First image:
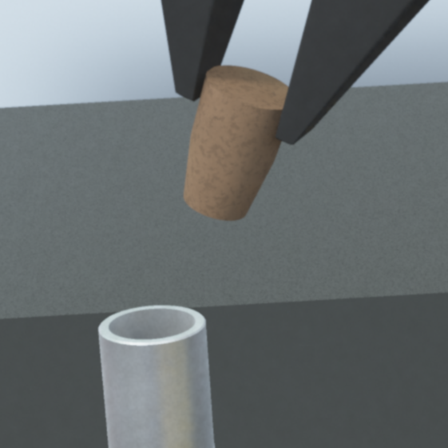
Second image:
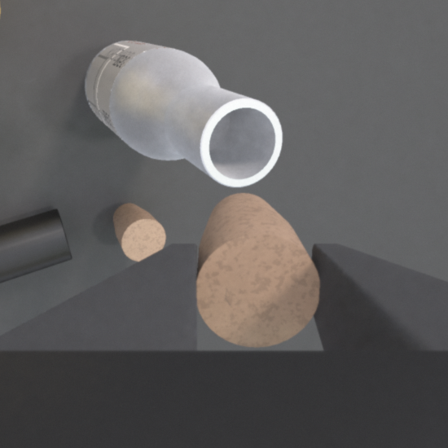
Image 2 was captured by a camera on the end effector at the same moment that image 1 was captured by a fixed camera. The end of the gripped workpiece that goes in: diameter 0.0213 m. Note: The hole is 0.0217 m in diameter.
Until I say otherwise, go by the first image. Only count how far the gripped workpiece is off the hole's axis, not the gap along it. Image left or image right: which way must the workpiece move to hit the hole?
Image left

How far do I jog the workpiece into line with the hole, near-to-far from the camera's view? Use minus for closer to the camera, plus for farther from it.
-5.2 mm

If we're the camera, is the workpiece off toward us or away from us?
away from us

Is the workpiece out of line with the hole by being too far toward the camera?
No

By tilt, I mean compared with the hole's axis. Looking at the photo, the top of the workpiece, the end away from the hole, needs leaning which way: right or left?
left

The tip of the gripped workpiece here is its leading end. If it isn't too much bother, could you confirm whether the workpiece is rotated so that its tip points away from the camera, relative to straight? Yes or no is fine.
Yes
